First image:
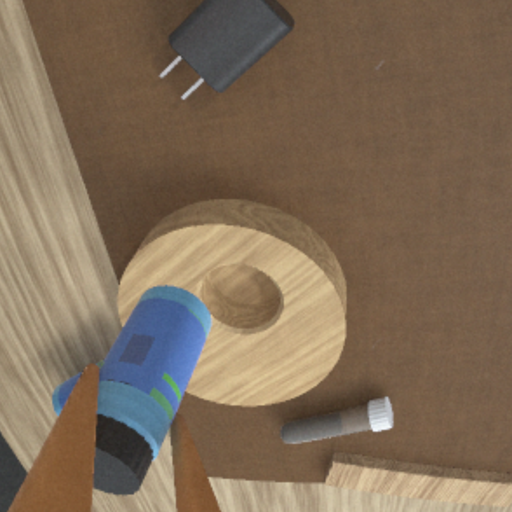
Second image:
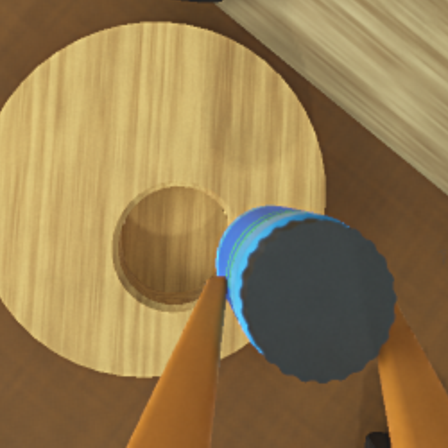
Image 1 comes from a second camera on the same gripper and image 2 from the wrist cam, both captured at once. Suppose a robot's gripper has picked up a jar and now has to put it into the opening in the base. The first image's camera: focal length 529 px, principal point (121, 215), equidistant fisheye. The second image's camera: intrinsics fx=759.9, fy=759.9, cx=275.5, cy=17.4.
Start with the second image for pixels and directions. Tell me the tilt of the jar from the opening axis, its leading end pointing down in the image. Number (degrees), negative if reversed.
3.7

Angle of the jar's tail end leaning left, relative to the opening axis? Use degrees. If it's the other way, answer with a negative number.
0.2
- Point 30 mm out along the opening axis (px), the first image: (226, 342)
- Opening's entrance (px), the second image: (176, 245)
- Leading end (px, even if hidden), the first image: (175, 312)
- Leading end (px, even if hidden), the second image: (269, 260)
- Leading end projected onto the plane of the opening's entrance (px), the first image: (196, 265)
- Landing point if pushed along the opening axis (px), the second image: (255, 243)
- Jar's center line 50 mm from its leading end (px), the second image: (297, 281)
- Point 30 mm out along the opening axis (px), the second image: (178, 260)
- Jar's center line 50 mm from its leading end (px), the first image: (130, 404)
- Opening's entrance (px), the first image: (239, 300)
